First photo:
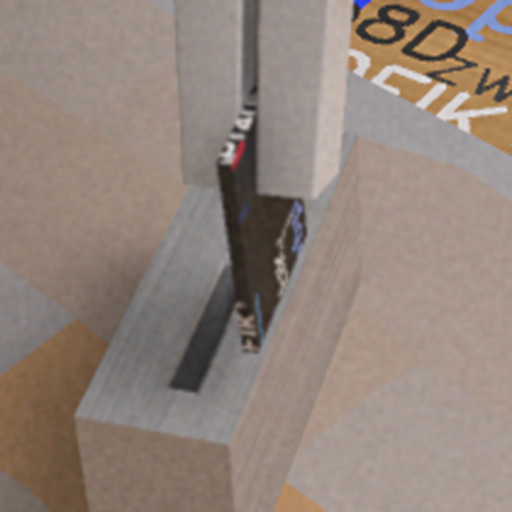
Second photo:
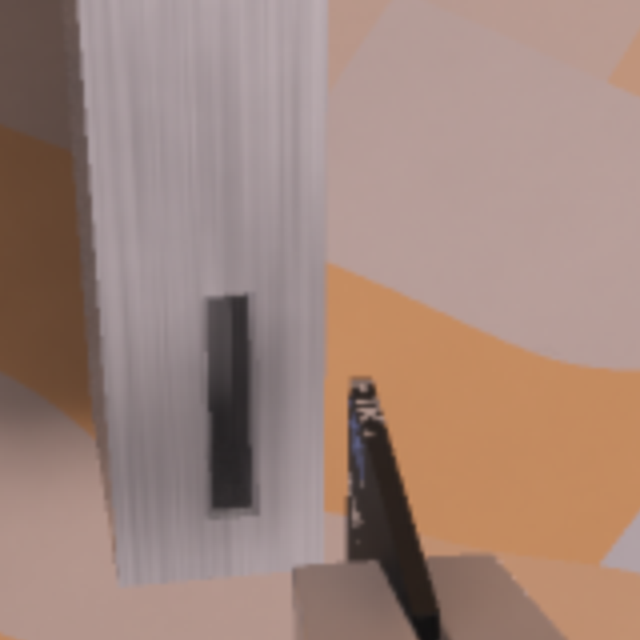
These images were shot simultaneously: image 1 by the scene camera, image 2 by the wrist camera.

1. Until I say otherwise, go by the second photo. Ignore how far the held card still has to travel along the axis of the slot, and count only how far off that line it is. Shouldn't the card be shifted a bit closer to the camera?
Yes

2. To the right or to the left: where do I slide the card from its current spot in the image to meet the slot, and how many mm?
To the left, 9.9 mm

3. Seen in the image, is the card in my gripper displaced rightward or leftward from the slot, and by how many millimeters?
Rightward, 9.9 mm

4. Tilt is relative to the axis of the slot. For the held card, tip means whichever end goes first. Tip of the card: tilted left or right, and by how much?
Right by 3°

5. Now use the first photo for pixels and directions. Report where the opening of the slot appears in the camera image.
(210, 323)

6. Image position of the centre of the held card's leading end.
(276, 292)

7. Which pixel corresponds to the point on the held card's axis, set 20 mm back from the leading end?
(261, 177)

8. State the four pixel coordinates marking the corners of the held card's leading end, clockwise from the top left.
(293, 233), (307, 235), (258, 354), (243, 352)

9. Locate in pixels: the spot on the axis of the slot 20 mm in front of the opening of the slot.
(201, 214)

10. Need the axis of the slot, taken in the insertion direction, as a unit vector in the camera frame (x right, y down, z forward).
[0.06, 0.75, 0.65]

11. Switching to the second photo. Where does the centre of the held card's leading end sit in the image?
(358, 478)

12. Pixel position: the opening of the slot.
(230, 410)

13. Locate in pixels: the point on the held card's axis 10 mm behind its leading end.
(375, 547)

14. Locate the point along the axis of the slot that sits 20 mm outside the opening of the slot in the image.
(263, 538)

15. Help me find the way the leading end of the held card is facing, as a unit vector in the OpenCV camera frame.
[0.01, -0.55, 0.83]

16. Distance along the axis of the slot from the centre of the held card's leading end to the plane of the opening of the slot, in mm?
10.0 mm

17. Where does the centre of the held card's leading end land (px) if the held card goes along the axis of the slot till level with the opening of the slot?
(337, 417)

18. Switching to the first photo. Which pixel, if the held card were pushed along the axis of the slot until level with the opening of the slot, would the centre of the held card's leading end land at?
(279, 346)
